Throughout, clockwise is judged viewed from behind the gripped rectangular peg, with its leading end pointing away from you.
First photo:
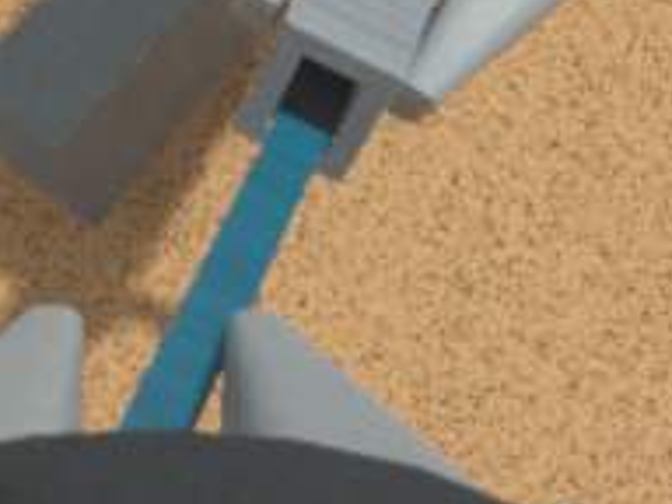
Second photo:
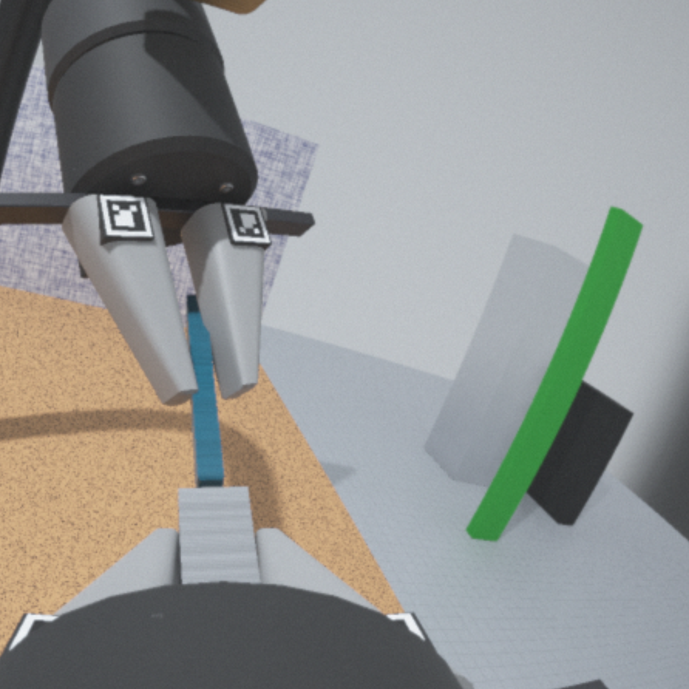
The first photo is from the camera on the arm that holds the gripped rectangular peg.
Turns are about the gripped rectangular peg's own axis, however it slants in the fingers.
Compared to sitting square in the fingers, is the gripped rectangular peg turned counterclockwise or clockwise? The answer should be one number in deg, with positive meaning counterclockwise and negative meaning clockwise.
-15
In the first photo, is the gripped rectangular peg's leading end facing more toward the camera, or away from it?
away
